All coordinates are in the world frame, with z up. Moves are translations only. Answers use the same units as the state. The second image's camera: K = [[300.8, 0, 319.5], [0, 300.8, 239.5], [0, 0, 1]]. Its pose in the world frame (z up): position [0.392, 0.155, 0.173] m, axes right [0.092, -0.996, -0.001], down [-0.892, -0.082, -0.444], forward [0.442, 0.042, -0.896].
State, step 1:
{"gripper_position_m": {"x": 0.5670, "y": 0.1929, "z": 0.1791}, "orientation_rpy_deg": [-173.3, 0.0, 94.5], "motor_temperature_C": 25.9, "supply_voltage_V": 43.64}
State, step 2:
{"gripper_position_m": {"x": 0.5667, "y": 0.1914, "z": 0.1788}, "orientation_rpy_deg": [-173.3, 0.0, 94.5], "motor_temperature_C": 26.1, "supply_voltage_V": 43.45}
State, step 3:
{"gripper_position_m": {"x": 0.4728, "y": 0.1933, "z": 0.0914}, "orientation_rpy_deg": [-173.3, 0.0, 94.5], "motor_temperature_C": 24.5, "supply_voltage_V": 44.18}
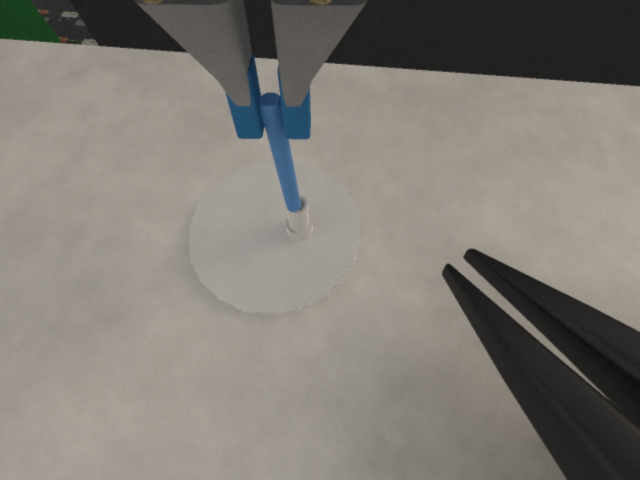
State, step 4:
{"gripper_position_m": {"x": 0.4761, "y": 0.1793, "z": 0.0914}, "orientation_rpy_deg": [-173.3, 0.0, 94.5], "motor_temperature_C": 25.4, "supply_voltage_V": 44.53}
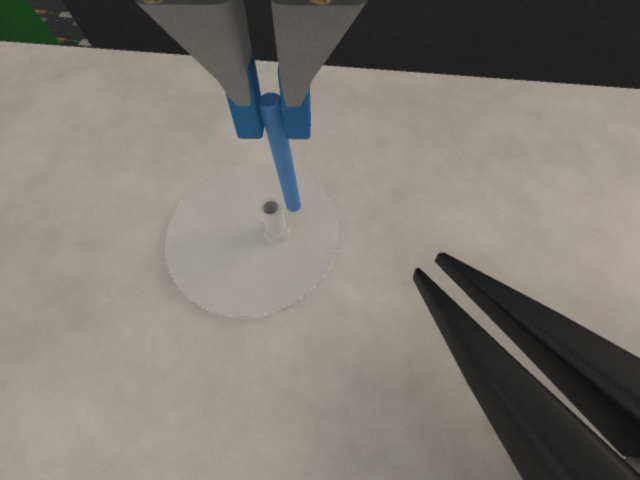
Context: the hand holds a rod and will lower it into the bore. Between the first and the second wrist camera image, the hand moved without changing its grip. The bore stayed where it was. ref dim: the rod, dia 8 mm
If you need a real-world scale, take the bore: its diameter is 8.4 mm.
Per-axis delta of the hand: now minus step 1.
{"x": -0.0909, "y": -0.0136, "z": -0.0877}
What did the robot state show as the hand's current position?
{"x": 0.4761, "y": 0.1793, "z": 0.0914}
